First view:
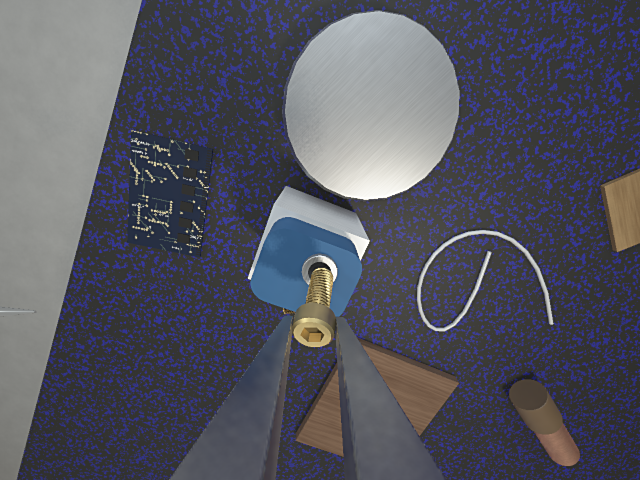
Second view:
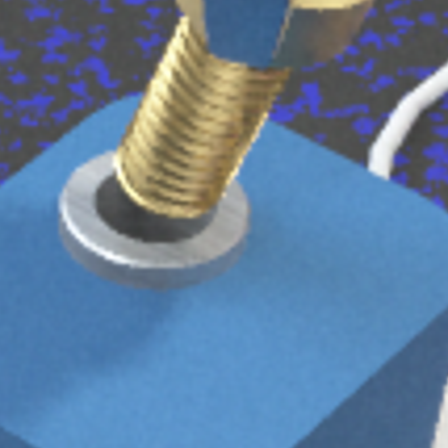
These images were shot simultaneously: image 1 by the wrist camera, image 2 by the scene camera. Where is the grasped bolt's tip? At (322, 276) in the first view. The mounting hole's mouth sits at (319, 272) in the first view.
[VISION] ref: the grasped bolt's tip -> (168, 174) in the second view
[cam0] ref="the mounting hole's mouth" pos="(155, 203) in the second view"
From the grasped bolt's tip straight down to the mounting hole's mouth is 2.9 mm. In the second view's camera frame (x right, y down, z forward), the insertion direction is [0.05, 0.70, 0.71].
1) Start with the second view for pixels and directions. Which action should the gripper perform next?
Swing the grasped bolt's back end 14.0 degrees left and 10.2 degrees away from the camera, pivoting on its tip. Move the grasped bolt 0.9 mm left and 1.4 mm toward the camera. Then guide it straight in.
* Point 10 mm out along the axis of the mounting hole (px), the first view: (319, 280)
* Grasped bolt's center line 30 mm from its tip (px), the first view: (314, 319)
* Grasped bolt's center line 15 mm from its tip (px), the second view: (216, 82)
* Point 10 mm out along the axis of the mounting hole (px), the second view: (164, 127)
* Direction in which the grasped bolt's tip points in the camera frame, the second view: [-0.15, 0.52, 0.84]
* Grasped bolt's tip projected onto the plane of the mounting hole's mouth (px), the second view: (165, 195)
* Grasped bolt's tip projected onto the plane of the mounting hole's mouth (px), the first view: (322, 273)
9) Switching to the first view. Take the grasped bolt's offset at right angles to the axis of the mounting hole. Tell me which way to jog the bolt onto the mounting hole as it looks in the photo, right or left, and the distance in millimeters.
Left, 1.5 millimeters
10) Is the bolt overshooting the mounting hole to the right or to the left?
right
